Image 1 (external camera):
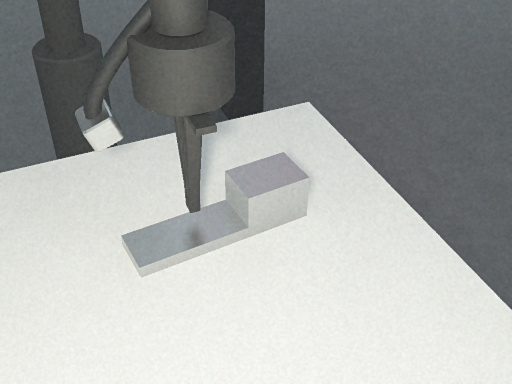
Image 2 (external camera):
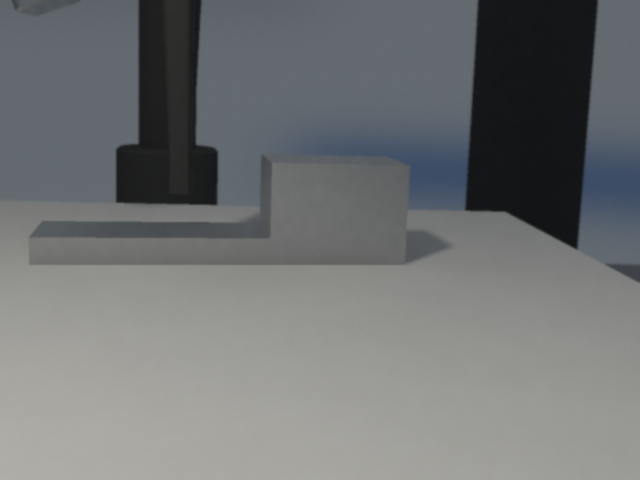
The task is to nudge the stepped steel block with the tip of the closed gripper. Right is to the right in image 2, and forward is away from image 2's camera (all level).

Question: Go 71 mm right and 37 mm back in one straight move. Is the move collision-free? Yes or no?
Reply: No
